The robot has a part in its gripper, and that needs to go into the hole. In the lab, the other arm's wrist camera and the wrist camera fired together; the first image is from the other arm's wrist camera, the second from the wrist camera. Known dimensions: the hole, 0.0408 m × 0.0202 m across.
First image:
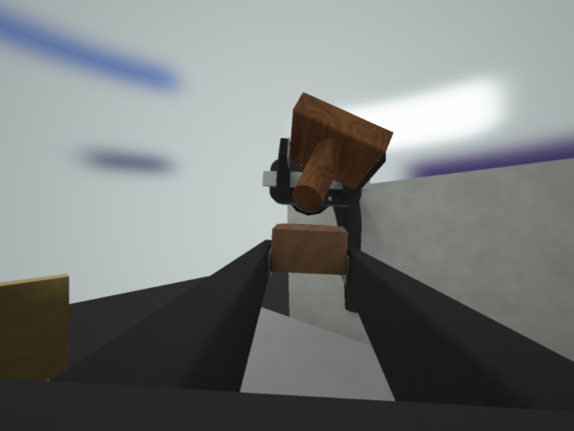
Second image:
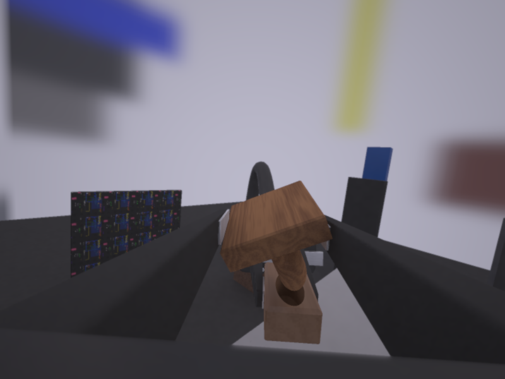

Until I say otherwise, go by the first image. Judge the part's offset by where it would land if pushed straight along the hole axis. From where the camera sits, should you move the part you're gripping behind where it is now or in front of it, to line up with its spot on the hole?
In front
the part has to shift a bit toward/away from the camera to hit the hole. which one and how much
toward, 2.3 mm
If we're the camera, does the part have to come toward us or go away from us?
toward us
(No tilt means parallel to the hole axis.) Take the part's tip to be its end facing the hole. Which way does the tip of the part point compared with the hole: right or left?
Left
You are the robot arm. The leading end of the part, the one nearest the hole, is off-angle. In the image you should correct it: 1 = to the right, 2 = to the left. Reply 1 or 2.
1
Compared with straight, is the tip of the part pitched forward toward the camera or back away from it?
The tip is pitched forward toward the camera.
